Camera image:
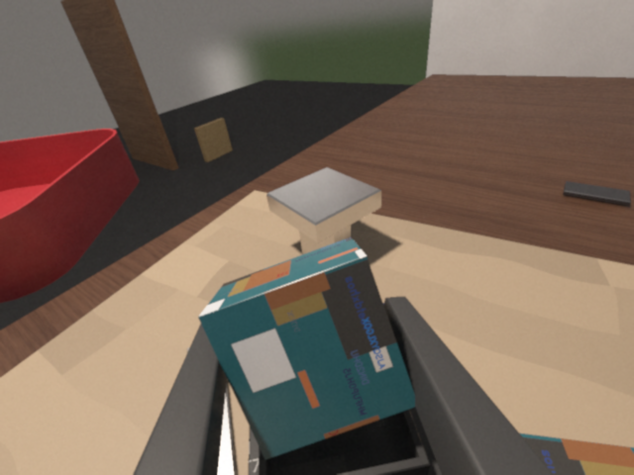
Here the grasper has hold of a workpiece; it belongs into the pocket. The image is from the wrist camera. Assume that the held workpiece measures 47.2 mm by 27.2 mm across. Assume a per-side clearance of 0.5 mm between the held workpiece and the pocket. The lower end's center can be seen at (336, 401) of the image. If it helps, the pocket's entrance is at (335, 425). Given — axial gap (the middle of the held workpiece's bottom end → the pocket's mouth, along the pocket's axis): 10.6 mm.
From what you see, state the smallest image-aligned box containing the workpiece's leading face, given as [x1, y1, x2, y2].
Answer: [265, 354, 418, 460]

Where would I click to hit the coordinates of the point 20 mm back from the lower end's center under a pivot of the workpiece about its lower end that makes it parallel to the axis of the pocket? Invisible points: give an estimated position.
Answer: (332, 367)

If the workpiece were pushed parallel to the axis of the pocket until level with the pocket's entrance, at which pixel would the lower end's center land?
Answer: (338, 416)

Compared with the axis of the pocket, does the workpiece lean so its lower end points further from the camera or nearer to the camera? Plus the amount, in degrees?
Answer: nearer, 25°

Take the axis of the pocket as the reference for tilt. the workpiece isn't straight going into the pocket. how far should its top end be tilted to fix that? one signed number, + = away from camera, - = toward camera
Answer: -25°

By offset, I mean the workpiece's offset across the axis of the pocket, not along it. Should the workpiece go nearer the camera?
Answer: Yes

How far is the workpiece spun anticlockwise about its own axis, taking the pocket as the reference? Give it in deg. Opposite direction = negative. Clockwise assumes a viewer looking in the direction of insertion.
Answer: 0

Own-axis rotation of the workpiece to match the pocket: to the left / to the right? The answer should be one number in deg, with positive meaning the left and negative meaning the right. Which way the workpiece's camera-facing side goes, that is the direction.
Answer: 0

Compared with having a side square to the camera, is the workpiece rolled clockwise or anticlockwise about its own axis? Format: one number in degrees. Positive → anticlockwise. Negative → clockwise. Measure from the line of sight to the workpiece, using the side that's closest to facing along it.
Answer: -9
